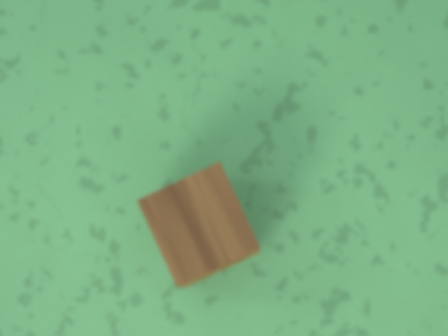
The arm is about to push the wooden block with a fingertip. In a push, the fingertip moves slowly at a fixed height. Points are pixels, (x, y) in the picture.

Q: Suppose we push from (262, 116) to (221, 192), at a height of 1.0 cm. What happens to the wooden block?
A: It slides, and turns counterclockwise by about 10° (seen from above).
